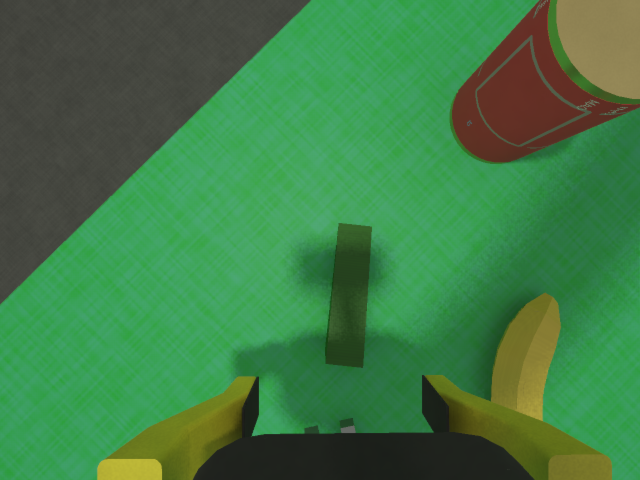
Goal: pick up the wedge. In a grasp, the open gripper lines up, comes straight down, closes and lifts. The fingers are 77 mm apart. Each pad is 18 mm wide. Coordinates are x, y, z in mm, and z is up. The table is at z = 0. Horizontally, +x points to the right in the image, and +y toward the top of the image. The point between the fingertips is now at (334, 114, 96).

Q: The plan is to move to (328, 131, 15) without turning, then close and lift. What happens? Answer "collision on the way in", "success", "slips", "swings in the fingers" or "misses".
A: success

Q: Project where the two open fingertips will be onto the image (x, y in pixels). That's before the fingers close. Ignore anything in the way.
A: (272, 318) and (377, 318)

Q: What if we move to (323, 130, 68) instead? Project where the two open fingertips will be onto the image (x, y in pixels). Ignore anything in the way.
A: (248, 343) and (384, 342)

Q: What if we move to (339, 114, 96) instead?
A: (269, 395) and (431, 394)

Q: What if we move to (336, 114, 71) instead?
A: (271, 373) and (410, 371)
